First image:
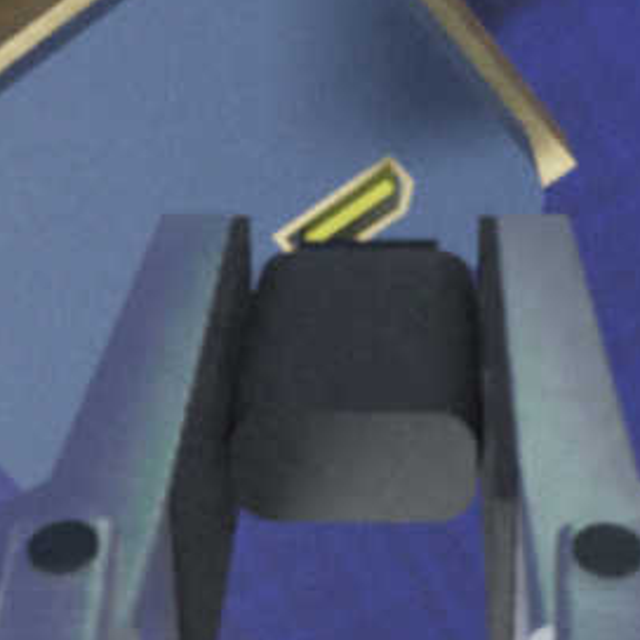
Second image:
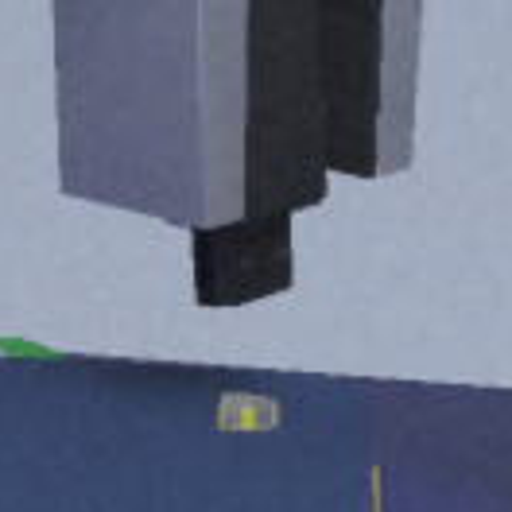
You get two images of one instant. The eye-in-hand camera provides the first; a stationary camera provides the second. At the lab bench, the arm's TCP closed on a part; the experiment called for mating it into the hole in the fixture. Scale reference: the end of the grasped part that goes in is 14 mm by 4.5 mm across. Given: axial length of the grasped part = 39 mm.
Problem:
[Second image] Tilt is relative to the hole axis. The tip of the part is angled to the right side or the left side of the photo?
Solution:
It is angled to the right side.
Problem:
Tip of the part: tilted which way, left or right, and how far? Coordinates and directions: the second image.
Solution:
5° to the right
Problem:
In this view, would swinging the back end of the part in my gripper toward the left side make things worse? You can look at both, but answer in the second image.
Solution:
Yes
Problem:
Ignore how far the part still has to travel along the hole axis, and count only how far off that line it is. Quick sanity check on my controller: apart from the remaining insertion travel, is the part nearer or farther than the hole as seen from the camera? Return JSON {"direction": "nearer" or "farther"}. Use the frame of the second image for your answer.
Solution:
{"direction": "farther"}
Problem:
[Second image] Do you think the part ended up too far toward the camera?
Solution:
No
